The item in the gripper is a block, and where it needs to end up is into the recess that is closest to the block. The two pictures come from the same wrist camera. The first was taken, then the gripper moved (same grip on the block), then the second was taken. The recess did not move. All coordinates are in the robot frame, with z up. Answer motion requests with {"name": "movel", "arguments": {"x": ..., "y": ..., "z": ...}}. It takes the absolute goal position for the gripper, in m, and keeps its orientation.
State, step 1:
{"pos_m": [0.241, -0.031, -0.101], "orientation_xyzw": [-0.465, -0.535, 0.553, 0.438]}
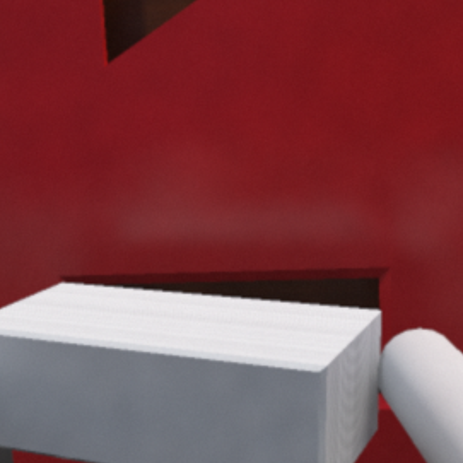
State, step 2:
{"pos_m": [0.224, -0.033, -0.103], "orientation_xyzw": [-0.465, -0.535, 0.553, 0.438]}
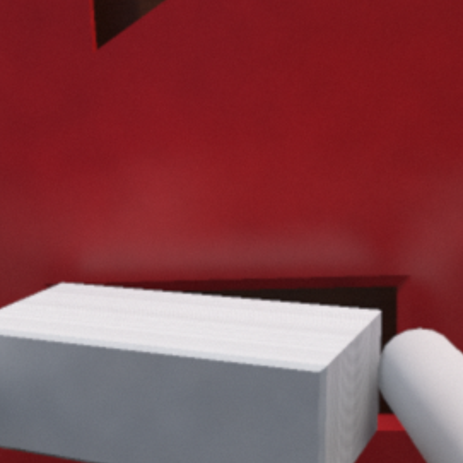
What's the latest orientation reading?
[-0.465, -0.535, 0.553, 0.438]
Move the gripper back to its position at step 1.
{"name": "movel", "arguments": {"x": 0.241, "y": -0.031, "z": -0.101}}
